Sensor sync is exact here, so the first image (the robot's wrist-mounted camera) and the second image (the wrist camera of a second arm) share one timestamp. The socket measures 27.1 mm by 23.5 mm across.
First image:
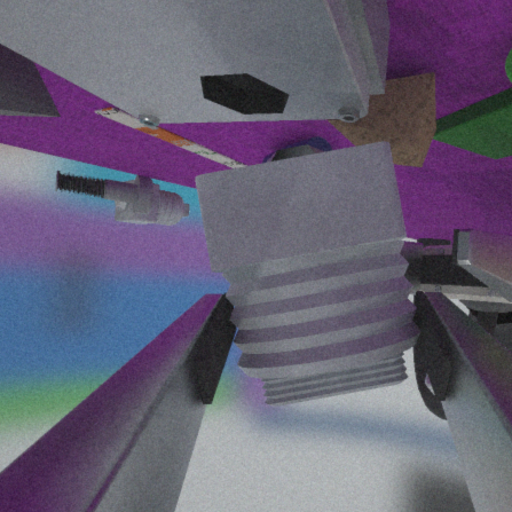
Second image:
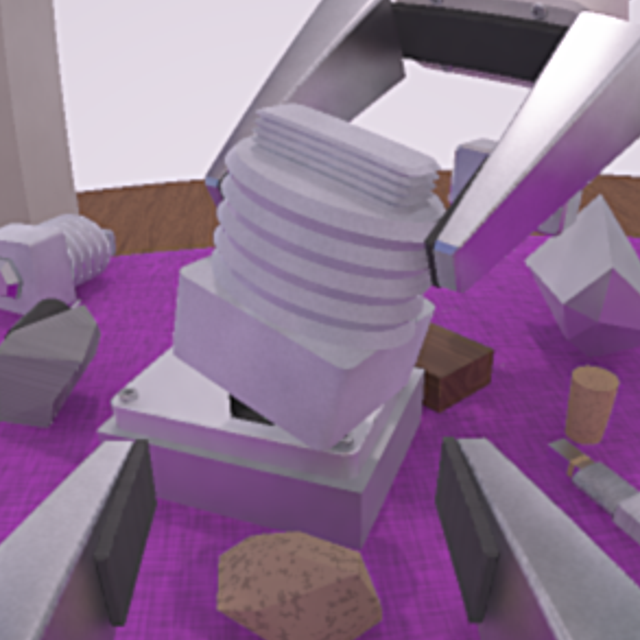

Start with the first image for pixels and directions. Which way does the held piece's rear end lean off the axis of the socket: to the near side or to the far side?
Near side
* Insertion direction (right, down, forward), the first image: [0.08, -1.00, -0.01]
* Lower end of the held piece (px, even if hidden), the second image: (288, 387)
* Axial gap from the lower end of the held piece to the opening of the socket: 13.5 mm
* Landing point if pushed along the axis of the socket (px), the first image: (298, 112)
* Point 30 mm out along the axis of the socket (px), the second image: (261, 310)
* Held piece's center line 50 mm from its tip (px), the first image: (324, 316)

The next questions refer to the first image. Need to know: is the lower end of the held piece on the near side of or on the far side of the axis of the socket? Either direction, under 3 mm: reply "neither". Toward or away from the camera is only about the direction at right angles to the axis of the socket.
Far side
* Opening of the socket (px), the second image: (267, 401)

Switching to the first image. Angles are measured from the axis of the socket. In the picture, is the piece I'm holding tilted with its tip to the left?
Yes

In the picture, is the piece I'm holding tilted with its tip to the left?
Yes
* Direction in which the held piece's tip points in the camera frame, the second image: [-0.20, 0.75, 0.63]
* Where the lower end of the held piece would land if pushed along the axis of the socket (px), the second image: (290, 428)
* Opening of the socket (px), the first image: (245, 96)
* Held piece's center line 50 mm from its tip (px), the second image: (326, 222)

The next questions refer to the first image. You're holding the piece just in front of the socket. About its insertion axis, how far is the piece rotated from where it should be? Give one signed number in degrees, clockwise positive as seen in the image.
+14.3°

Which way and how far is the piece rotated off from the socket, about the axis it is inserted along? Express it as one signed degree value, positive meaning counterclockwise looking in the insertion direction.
-14.3°
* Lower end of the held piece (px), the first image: (295, 156)

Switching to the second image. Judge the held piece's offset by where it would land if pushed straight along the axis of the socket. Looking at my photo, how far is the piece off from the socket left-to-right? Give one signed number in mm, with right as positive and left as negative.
+6.0 mm
